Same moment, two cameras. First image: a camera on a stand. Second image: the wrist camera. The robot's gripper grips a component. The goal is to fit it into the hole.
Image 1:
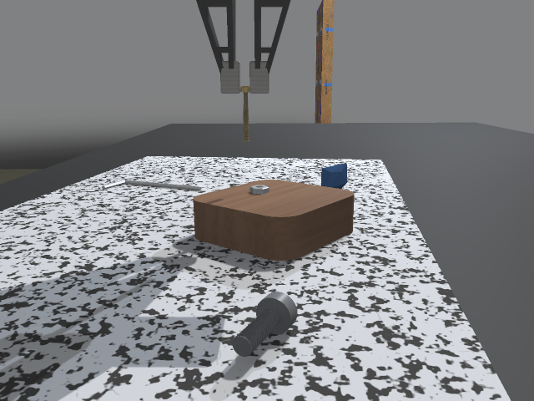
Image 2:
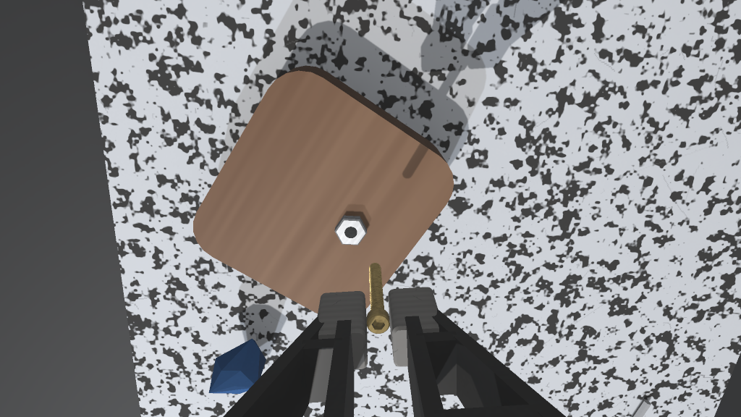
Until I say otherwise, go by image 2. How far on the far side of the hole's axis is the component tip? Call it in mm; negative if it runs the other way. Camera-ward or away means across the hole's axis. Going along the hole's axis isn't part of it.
0
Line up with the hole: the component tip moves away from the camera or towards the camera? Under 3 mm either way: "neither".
neither
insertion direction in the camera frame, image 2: [-0.03, -0.36, 0.93]
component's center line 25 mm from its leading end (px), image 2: (378, 321)
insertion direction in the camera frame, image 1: [0.01, 0.97, 0.24]
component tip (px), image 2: (374, 267)
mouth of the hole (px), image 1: (259, 186)
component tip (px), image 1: (246, 141)
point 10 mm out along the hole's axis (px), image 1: (259, 166)
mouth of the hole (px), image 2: (350, 232)
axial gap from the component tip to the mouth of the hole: 23 mm
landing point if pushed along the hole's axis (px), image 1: (246, 186)
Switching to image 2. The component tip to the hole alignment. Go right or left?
left
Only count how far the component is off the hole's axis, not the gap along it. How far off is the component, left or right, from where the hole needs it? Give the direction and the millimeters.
6 mm right
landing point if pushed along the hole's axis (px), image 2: (371, 231)
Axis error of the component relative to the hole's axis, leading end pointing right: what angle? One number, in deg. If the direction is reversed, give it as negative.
1
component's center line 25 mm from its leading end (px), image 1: (245, 88)
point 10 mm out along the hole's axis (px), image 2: (350, 247)
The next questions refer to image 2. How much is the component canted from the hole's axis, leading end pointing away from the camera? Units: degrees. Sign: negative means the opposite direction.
3
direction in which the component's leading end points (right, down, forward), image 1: [0.00, 0.96, 0.28]
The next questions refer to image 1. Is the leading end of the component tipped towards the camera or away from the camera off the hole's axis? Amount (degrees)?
away, 3 deg
